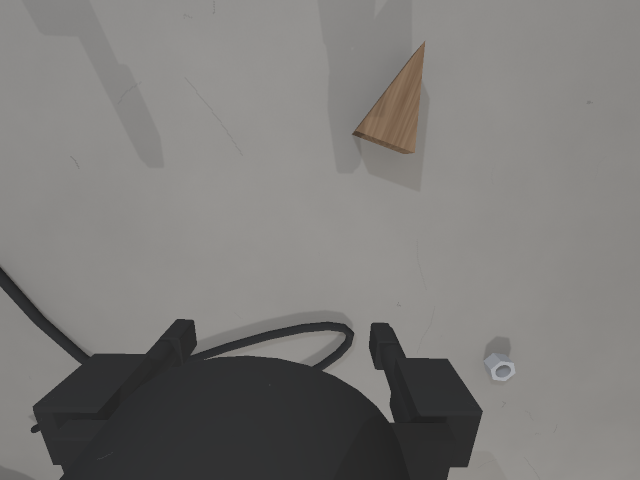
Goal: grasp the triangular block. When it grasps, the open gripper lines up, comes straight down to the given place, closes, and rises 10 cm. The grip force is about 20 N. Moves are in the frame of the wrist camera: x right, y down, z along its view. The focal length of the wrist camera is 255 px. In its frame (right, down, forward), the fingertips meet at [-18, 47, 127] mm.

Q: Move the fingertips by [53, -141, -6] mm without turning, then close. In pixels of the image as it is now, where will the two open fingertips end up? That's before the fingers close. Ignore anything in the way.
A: [302, 35] and [483, 42]

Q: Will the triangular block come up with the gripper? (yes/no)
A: yes

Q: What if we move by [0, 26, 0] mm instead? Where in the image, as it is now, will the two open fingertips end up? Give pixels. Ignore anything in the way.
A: [196, 385] and [369, 387]

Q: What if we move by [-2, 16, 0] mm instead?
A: [192, 365] and [365, 367]

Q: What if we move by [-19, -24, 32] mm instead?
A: [190, 274] and [329, 277]

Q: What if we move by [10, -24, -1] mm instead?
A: [214, 284] and [389, 287]

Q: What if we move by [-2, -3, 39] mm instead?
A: [222, 306] and [354, 309]

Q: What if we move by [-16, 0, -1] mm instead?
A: [161, 333] and [337, 336]
